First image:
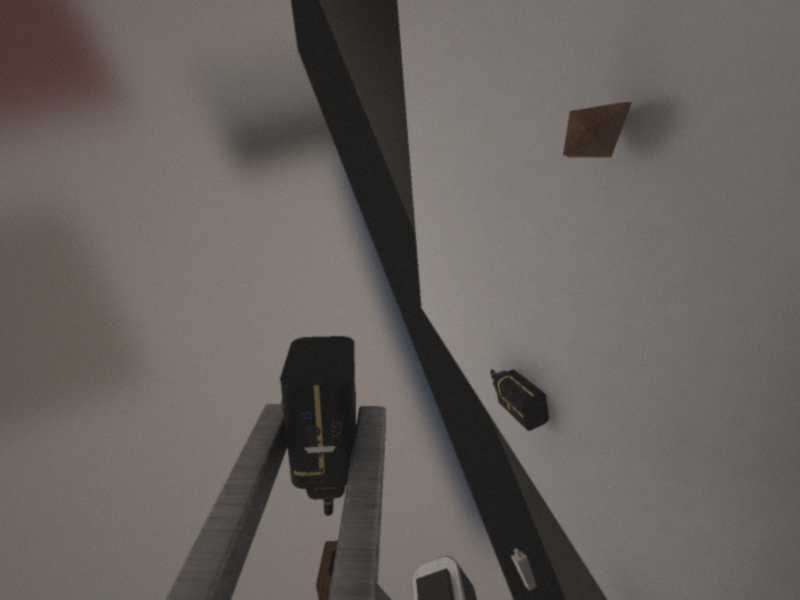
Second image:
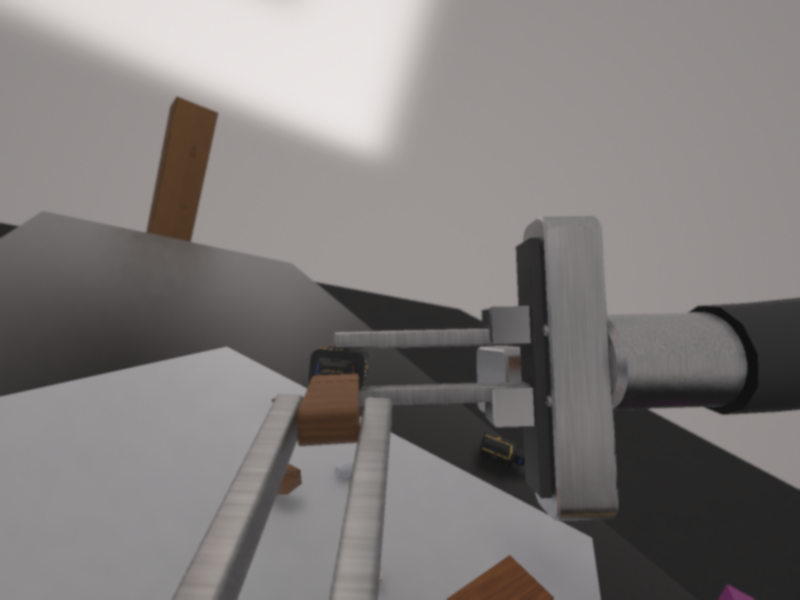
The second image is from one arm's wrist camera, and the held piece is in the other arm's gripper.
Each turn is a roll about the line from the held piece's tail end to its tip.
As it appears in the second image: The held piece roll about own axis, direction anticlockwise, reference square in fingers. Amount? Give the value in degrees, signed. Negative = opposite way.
-6

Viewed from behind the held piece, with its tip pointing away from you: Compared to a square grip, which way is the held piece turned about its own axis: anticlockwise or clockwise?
anticlockwise
